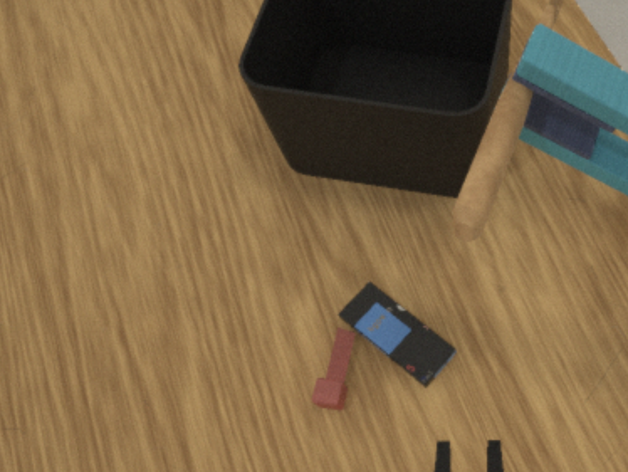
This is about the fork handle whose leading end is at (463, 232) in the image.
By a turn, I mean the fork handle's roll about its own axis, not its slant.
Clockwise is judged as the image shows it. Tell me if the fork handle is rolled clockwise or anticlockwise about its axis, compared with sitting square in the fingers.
anticlockwise
